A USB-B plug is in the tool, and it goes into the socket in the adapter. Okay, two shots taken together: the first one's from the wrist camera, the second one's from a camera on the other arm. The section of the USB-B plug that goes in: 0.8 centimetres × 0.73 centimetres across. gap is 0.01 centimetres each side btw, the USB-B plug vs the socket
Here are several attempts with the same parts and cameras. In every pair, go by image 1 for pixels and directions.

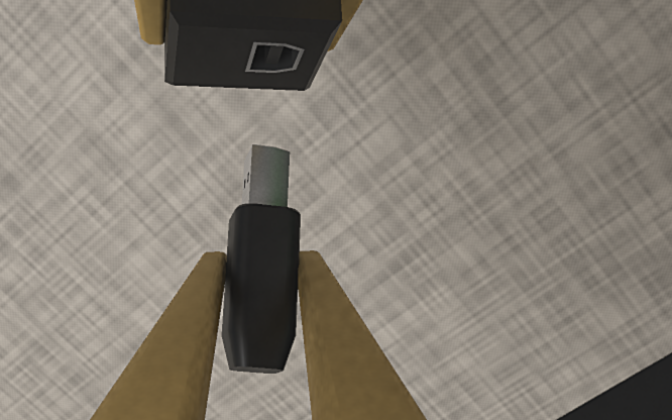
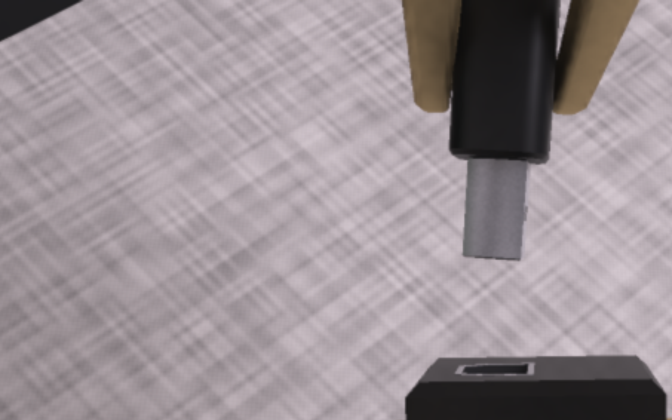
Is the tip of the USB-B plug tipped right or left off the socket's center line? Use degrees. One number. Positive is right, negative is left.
4.8

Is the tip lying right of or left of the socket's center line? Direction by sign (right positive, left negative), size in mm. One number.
-2

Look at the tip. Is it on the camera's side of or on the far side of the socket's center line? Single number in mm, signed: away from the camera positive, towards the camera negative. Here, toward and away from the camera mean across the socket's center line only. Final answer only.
13

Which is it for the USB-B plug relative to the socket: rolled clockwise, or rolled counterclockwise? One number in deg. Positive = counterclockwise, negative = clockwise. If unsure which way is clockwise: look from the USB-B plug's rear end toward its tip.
-1.8

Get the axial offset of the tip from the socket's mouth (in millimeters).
12 mm

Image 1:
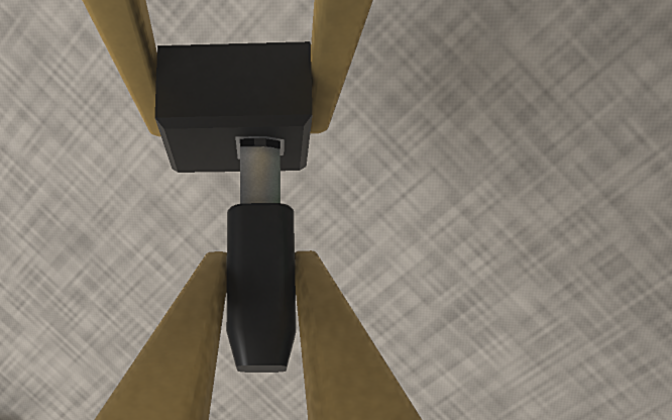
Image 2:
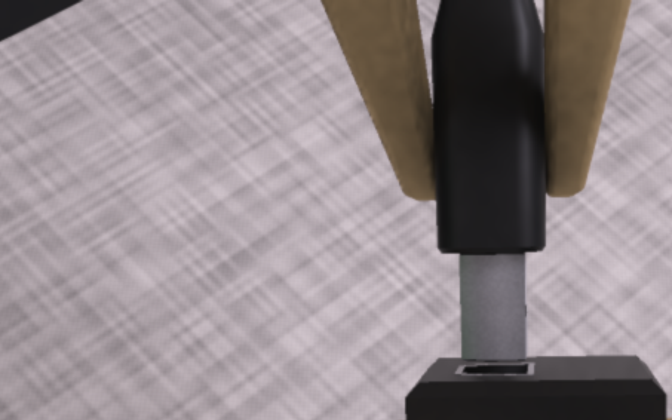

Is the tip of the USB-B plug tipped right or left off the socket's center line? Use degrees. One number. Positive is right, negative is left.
0.0

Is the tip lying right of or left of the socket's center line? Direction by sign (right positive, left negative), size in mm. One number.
0

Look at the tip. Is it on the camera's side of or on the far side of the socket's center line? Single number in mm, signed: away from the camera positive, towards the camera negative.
0

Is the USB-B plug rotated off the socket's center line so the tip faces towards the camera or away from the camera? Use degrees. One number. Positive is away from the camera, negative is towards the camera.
0.0

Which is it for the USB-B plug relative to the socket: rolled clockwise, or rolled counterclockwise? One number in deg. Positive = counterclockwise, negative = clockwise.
0.0

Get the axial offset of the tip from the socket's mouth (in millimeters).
1 mm

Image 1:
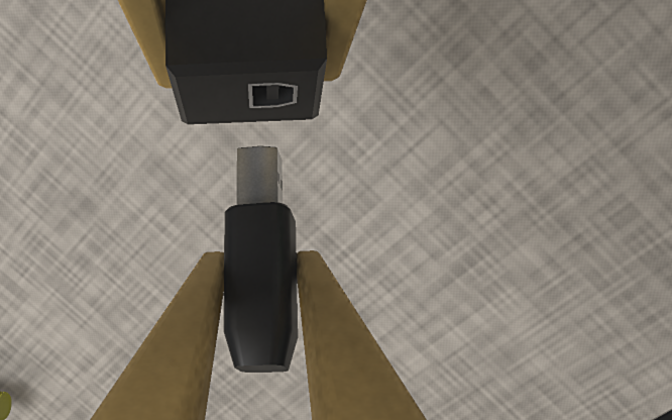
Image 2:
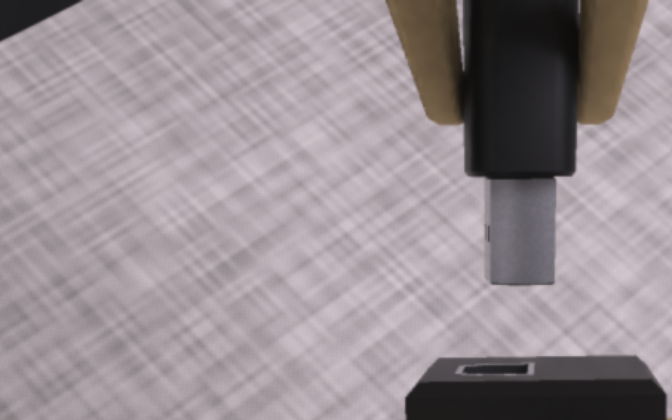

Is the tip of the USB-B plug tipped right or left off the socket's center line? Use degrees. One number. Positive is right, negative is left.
1.3

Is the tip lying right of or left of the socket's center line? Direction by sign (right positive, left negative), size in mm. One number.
-3

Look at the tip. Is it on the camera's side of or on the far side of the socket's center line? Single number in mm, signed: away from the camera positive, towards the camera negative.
5

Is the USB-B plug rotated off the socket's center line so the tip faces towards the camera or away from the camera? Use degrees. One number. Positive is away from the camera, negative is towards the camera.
2.4

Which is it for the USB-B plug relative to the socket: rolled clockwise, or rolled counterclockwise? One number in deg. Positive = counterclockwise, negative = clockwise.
9.9

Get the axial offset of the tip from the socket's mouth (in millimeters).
10 mm

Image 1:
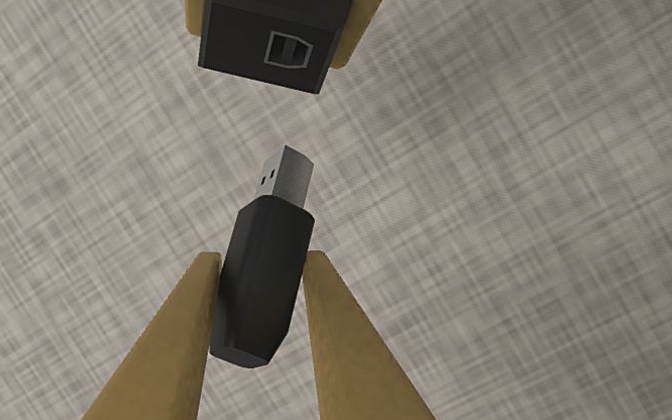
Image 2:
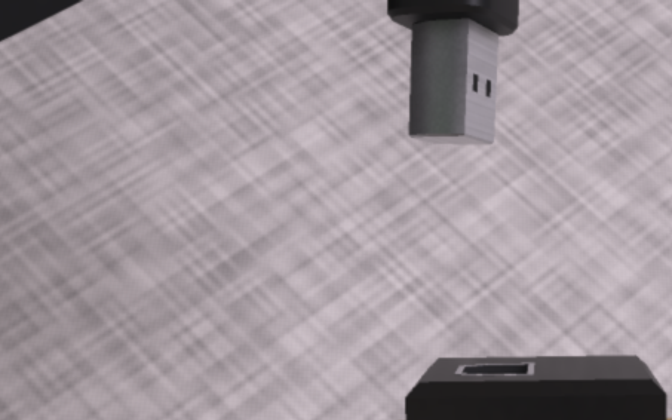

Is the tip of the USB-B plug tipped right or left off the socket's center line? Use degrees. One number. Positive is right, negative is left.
3.7

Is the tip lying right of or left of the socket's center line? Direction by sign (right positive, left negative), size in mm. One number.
5

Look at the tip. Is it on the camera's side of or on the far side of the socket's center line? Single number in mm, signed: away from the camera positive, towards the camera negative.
0

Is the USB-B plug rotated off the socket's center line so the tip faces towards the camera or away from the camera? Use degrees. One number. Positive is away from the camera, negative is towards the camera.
-2.1

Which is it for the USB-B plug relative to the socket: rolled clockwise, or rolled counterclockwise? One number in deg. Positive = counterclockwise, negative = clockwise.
-20.0

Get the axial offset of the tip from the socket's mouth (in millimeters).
26 mm
